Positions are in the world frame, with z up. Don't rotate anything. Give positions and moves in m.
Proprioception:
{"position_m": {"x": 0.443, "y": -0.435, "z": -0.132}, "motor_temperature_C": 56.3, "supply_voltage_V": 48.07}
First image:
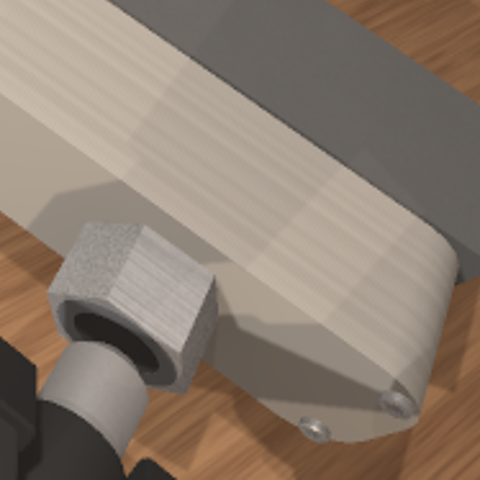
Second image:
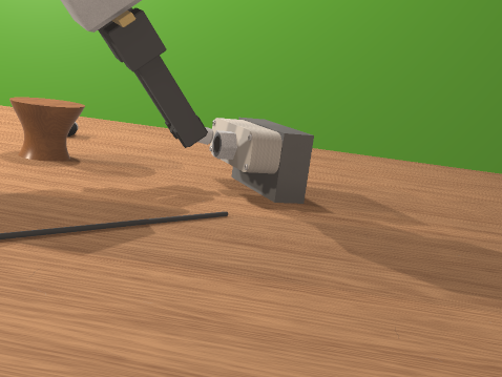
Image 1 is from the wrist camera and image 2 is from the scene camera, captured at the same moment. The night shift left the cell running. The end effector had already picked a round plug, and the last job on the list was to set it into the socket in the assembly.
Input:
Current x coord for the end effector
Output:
0.443

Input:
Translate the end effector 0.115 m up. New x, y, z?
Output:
{"x": 0.443, "y": -0.435, "z": -0.017}
